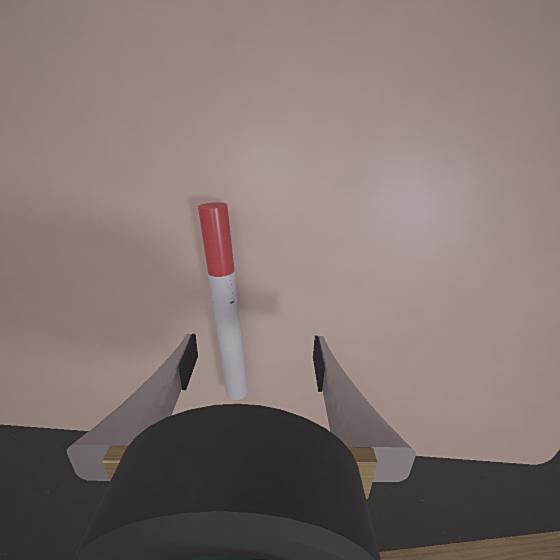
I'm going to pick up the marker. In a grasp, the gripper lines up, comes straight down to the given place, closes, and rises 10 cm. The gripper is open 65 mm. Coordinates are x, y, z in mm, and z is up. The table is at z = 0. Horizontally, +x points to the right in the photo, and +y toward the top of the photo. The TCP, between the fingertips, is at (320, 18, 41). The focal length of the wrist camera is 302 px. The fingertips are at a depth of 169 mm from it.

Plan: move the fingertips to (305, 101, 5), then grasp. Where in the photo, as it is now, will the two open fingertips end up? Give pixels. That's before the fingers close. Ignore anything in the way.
(165, 181) and (285, 183)

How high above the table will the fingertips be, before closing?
5 mm

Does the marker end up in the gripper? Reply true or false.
false
